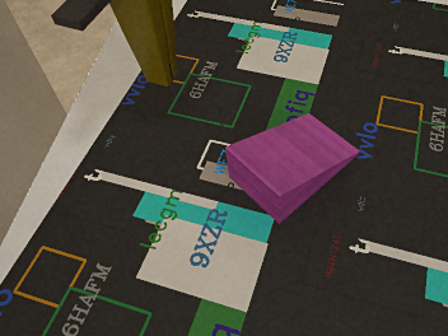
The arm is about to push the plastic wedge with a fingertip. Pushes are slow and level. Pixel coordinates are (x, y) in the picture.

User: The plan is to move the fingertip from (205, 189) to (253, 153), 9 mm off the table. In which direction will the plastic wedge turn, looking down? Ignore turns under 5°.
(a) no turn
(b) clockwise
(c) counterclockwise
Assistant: b
